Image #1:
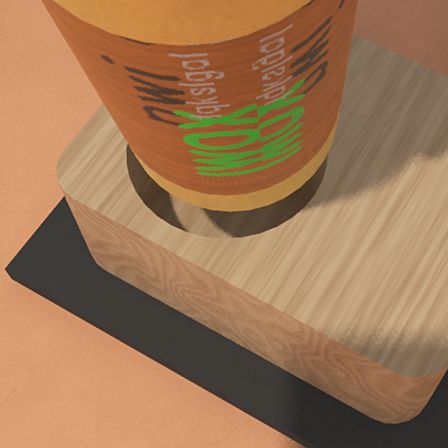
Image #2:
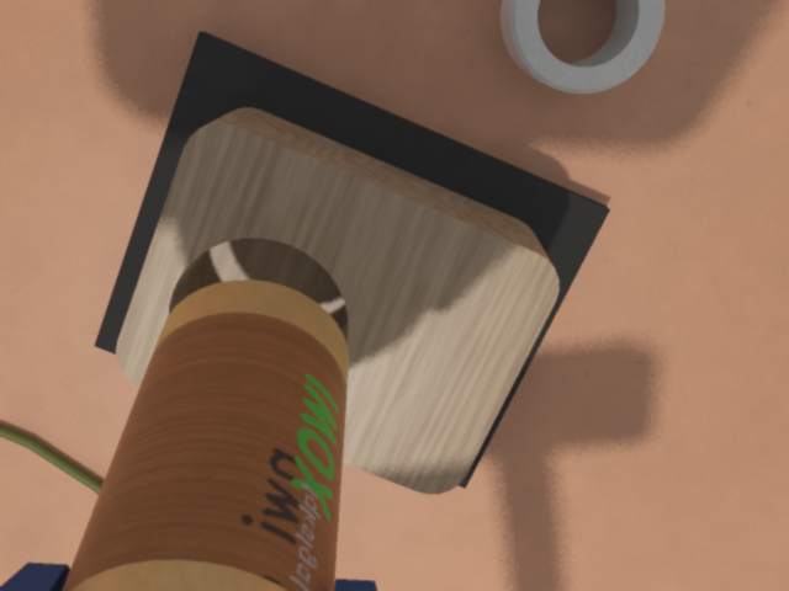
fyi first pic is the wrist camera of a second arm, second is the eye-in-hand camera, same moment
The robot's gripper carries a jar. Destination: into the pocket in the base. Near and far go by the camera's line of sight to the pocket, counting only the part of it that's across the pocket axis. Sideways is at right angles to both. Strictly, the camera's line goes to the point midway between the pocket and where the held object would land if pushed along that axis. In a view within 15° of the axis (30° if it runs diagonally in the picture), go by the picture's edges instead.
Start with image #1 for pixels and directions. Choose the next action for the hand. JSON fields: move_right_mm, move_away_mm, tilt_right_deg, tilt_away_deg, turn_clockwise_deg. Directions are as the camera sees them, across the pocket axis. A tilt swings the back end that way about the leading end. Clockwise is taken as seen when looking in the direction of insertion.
{"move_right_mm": -1.7, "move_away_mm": 1.4, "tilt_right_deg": 3, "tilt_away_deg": 16, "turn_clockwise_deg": 0}
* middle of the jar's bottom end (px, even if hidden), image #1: [232, 111]
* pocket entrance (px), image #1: [227, 149]
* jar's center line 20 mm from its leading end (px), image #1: [224, 70]
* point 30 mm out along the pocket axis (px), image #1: [219, 60]
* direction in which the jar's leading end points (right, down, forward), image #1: [-0.01, 0.15, 0.99]
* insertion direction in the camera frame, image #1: [-0.03, 0.41, 0.91]
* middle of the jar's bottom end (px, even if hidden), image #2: [255, 353]
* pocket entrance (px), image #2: [258, 325]
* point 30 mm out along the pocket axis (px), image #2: [235, 373]
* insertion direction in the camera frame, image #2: [0.01, -0.32, 0.95]
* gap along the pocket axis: 16 mm
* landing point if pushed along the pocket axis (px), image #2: [266, 329]
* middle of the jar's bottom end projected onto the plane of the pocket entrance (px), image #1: [235, 154]

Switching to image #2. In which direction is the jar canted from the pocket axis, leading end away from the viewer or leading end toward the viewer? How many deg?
14.0° toward

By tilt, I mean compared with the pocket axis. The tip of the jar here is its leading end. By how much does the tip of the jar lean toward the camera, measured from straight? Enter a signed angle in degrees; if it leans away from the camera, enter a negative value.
14.0°
